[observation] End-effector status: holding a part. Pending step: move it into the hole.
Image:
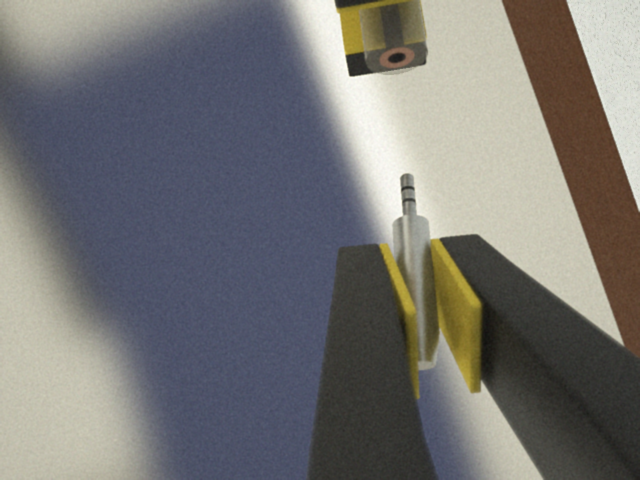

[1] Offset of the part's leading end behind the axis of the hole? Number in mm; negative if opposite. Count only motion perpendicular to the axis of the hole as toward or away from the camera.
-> 30
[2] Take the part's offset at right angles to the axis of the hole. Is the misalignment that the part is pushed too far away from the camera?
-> Yes
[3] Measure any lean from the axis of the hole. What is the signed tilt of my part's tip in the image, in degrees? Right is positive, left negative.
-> 3°
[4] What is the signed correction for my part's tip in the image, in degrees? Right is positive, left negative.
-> -3°
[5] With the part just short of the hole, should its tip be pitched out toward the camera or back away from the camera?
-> Out toward the camera
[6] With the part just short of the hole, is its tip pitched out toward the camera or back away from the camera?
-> Back away from the camera
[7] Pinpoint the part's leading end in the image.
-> (406,175)
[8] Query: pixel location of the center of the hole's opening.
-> (396,57)
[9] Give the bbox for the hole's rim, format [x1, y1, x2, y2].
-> [387, 52, 406, 63]
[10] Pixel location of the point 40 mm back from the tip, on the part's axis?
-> (418,326)
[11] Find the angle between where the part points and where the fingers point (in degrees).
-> 40°
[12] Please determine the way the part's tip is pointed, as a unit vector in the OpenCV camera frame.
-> [0.00, -0.87, 0.49]
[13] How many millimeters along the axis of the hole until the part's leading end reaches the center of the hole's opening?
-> 15 mm
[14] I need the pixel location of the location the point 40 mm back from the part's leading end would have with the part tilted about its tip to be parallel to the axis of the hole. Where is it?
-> (430,336)
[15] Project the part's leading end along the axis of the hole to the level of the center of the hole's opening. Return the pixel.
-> (398,122)
